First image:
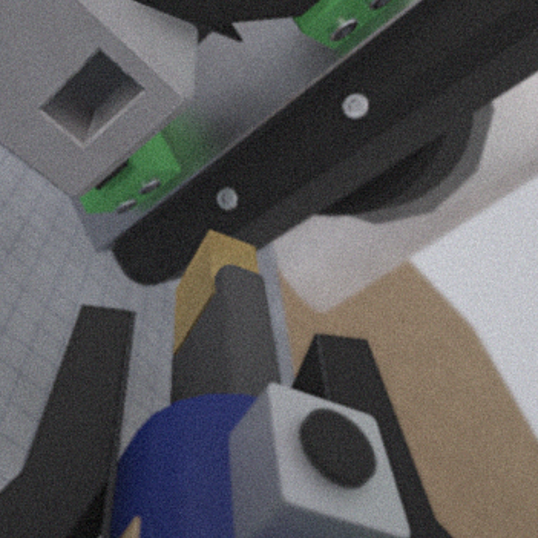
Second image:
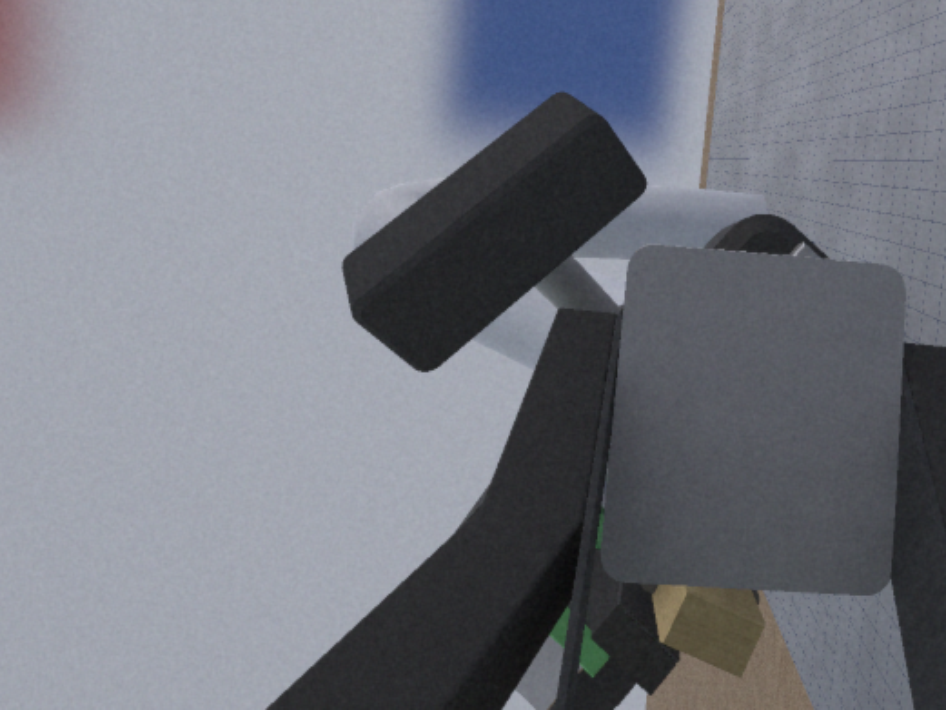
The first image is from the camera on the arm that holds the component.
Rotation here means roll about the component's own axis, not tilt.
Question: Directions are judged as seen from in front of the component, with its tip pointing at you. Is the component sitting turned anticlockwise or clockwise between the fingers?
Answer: anticlockwise

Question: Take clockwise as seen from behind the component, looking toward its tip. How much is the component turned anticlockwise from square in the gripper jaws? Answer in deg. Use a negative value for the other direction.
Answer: -15.9

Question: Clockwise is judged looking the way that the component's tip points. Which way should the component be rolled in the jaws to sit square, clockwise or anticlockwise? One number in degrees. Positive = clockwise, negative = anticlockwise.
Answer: -15.9

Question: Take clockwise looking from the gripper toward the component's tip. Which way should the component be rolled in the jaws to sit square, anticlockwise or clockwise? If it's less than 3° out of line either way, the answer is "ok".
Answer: anticlockwise
